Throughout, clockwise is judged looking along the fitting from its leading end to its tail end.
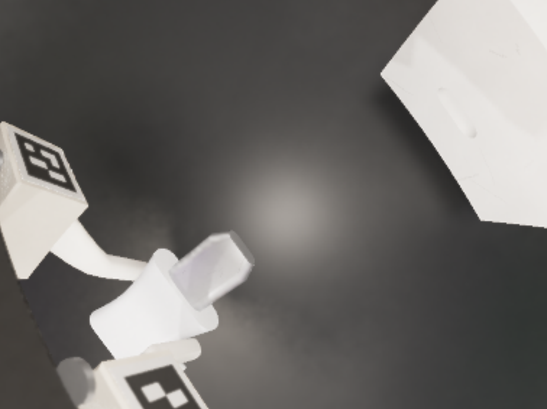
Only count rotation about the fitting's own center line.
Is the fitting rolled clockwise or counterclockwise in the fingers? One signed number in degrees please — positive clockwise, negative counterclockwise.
-17
